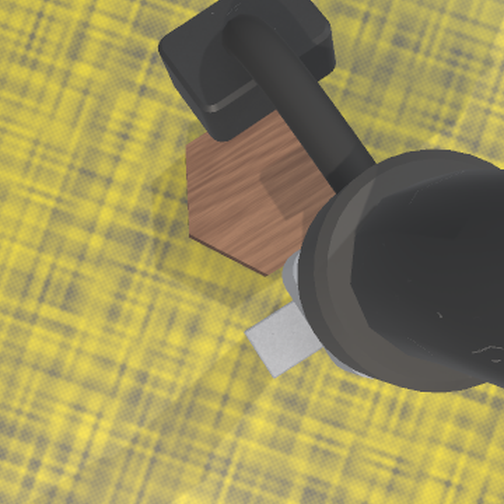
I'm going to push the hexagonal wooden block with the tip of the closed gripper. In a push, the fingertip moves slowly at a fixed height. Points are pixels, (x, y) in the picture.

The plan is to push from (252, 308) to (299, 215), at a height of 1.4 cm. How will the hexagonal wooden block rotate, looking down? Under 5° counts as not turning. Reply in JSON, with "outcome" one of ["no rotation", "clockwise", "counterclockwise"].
{"outcome": "counterclockwise"}
